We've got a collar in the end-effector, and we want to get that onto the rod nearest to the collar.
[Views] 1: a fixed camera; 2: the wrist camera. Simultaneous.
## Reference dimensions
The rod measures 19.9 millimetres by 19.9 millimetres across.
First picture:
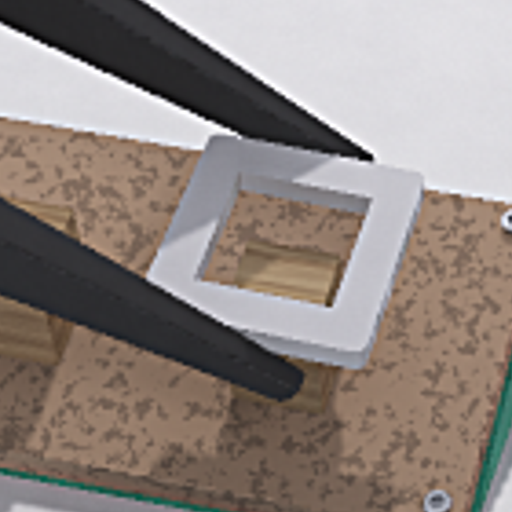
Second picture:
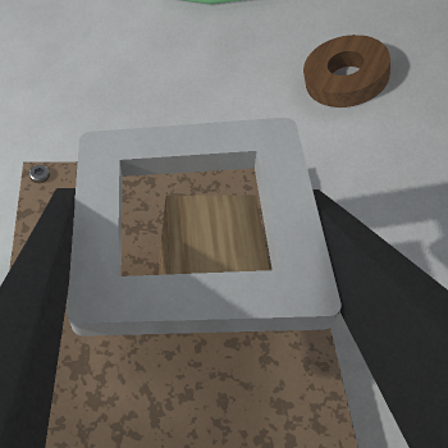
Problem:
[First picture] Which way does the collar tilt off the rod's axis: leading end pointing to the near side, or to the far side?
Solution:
Near side

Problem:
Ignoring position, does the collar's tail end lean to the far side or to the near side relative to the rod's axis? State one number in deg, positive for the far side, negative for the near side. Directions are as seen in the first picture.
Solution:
5

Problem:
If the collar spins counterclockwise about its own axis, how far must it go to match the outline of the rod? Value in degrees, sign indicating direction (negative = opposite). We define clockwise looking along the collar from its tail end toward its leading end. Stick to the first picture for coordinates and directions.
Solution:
1

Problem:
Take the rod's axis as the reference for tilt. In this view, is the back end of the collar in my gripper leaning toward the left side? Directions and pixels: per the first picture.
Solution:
No

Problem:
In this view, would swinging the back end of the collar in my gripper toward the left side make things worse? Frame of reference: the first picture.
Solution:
No

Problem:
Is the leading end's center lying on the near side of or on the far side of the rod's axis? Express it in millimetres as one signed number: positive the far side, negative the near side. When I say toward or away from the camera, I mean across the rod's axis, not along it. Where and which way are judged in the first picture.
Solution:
5

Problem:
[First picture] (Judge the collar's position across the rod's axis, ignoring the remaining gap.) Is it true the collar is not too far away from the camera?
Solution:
No

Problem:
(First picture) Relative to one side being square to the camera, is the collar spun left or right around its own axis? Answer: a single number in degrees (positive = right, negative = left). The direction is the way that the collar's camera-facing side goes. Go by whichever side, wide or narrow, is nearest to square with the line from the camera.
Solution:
-19
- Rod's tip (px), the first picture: (280, 287)
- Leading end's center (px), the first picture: (285, 256)
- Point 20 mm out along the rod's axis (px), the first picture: (272, 229)
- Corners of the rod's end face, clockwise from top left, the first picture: (248, 238), (340, 254), (313, 337), (218, 320)
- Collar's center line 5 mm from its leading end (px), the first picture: (284, 239)
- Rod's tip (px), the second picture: (215, 233)
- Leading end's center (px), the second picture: (191, 226)
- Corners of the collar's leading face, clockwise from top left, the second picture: (83, 149), (290, 134), (337, 329), (71, 336)
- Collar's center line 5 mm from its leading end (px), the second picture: (191, 211)
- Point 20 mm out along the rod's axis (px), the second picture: (230, 173)
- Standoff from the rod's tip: 3 mm
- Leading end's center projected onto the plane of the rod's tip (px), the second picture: (190, 234)
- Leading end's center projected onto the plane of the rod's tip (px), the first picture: (286, 265)

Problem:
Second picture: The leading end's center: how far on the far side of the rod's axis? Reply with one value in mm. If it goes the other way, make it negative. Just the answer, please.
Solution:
-2

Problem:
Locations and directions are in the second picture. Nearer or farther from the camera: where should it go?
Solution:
farther
